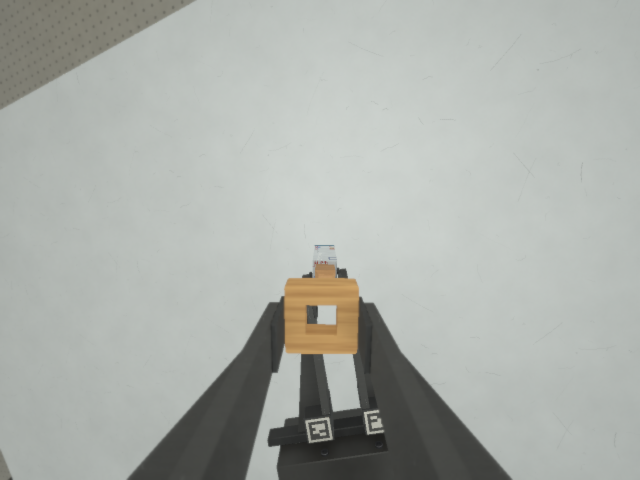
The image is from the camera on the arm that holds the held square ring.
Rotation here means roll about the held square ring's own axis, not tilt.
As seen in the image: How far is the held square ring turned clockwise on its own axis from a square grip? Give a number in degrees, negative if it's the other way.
0
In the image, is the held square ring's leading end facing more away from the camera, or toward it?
away
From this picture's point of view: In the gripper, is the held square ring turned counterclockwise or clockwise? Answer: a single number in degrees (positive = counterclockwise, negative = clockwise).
0
